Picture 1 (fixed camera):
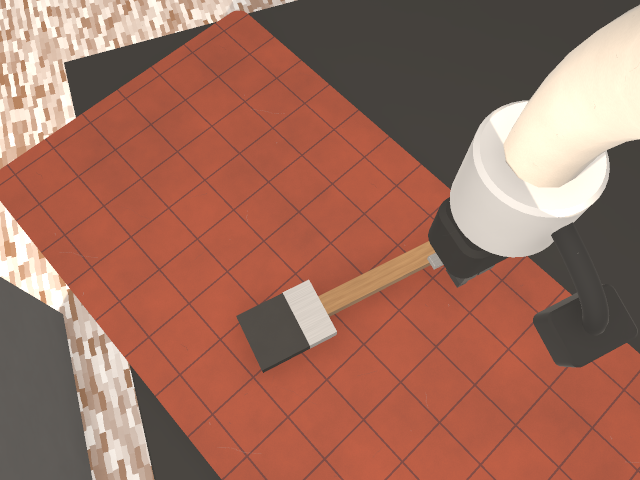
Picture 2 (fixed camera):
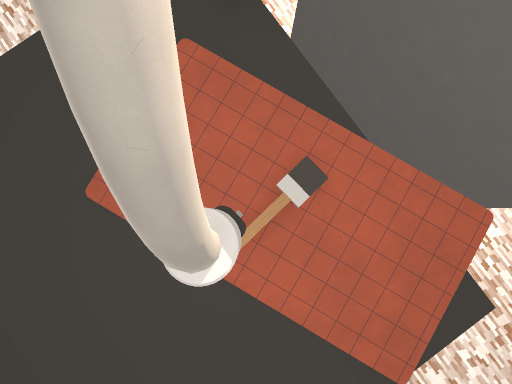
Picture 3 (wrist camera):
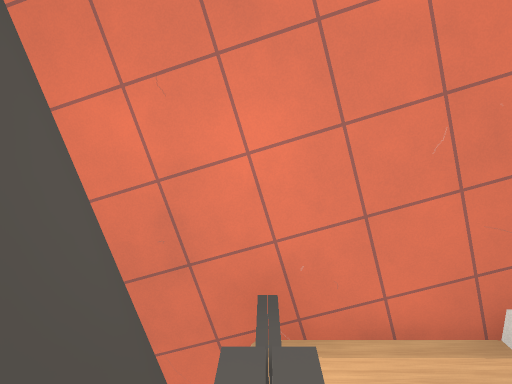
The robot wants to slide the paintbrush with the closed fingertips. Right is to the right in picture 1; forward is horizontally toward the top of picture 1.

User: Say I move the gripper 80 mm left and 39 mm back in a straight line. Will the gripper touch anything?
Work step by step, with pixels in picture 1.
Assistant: Path of the gripper's tip: (455, 277) to (368, 319)
Height above the table: 8 mm to 8 mm
Nothing is in the way.
Answer: No
